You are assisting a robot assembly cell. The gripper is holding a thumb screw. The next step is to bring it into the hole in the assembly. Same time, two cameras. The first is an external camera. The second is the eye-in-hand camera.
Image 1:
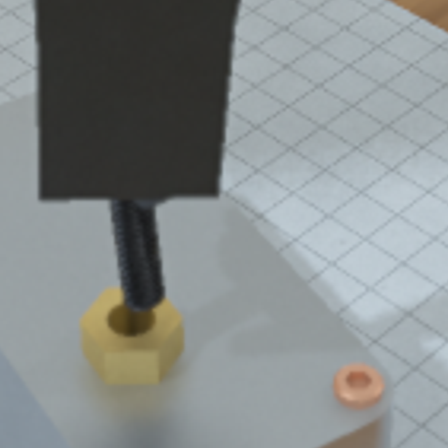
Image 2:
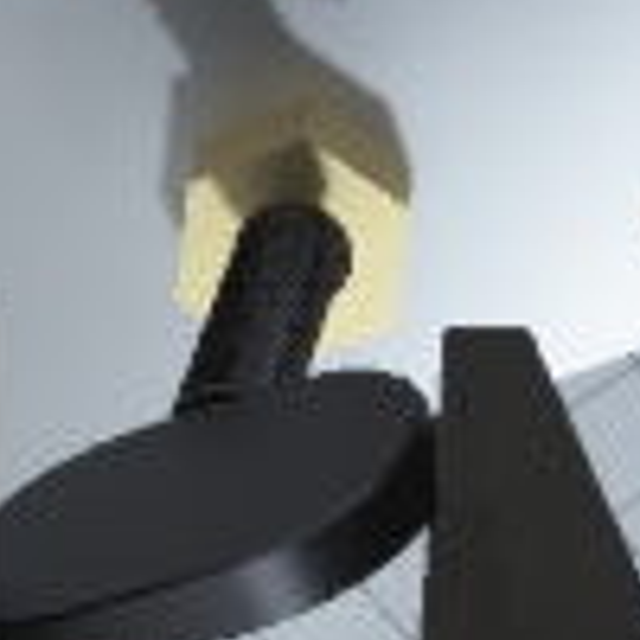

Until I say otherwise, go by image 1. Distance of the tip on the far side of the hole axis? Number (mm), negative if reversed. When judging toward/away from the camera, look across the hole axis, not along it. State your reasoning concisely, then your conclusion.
Image 1: tip at (144, 298), hole at (131, 318)
Image 2: tip at (289, 253), hole at (292, 256)
Let g be the gap along the axis, d the offset away from image 1's camera, and s the offset to the right in image 1
s ≈ 1.8 mm
In image 1 it looks 2.7 mm out along the axis: 0.7 g + 0.72 d = 2.7
In image 2 it looks -0.2 mm across the axis (right is positive): -1.0 d - 0.06 s = -0.2
Solving: g = 3.8 mm, d = 0.1 mm
=> 0.1
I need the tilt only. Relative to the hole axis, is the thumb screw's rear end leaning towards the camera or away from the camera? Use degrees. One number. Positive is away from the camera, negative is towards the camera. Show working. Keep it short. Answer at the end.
If it were straight, the thumb screw would be seen about 45° from end-on
It's seen about 51° from end-on
Its rear end leans 51 - 45 = 6° away from the camera, so its tip points towards the camera
=> 6
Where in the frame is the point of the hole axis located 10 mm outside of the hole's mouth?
(128, 265)
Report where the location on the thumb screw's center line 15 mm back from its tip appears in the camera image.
(132, 209)
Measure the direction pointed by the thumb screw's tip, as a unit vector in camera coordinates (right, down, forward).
[0.06, 0.82, 0.57]
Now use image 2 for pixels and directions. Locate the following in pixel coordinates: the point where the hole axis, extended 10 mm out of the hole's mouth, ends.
(282, 332)
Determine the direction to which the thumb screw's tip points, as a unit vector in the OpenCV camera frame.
[0.20, -0.39, 0.90]
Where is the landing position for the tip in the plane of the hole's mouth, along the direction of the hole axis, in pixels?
(293, 225)
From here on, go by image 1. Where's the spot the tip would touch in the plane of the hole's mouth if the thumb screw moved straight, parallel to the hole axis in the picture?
(144, 317)
